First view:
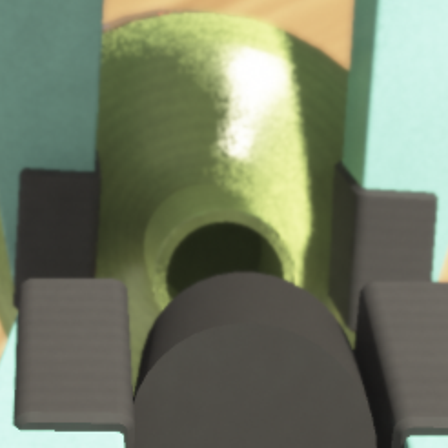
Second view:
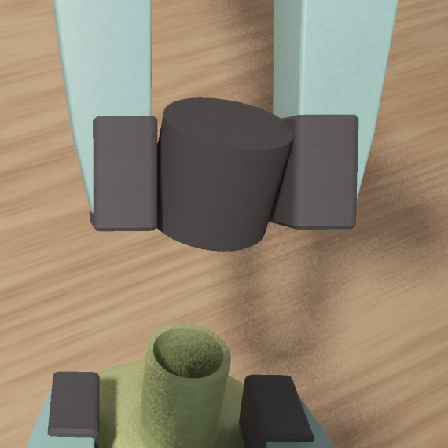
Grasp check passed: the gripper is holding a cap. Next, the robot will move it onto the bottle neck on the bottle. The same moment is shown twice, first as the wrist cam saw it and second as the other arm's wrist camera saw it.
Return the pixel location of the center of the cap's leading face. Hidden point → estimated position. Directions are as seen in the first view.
(247, 379)

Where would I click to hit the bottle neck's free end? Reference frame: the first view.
(225, 281)

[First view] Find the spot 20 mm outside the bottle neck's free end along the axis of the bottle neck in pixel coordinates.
(248, 324)

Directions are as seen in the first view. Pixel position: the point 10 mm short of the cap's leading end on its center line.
(249, 419)

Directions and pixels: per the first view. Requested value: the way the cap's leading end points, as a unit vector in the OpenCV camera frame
[0.15, -0.01, 0.99]

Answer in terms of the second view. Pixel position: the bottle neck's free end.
(188, 351)

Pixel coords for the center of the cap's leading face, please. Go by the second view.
(204, 218)

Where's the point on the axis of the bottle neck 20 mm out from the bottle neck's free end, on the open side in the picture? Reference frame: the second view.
(201, 257)

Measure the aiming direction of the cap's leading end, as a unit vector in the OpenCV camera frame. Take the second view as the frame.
[-0.10, 0.85, 0.52]

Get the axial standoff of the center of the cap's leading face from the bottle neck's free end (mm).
24.7

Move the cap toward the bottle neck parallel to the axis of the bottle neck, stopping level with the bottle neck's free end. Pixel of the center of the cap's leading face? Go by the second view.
(188, 337)

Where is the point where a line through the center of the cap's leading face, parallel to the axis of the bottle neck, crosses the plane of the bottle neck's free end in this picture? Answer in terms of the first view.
(219, 316)

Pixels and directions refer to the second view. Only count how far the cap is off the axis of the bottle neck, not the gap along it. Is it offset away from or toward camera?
Away

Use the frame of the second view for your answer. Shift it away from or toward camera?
Toward

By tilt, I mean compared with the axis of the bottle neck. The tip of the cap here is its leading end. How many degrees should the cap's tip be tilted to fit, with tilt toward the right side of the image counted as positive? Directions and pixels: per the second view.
5°

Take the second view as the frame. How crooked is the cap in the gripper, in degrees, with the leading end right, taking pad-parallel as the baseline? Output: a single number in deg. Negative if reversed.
-6

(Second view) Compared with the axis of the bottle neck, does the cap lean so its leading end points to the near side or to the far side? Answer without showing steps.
Near side

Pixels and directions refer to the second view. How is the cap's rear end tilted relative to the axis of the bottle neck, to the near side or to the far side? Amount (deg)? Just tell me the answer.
5 deg to the far side
